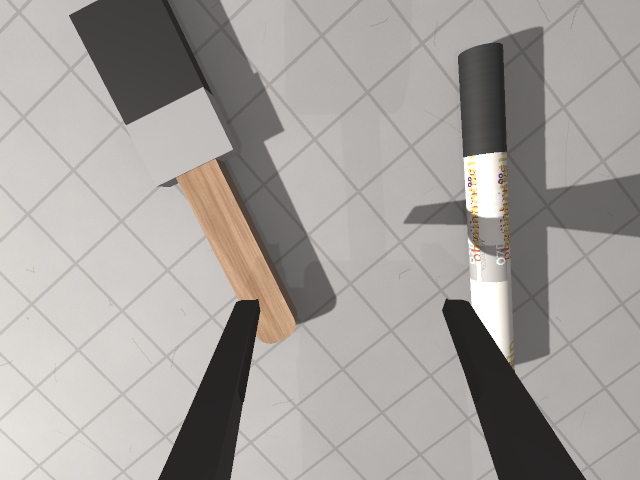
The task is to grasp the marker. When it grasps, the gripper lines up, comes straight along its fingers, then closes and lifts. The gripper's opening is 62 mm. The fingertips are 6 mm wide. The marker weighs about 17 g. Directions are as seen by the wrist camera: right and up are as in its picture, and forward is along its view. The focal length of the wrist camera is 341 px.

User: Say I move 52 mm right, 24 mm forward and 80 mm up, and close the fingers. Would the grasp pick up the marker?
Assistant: Yes

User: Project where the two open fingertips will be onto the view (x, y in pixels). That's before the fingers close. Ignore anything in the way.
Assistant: (397, 98) and (550, 97)

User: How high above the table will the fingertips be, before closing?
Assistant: 7 mm
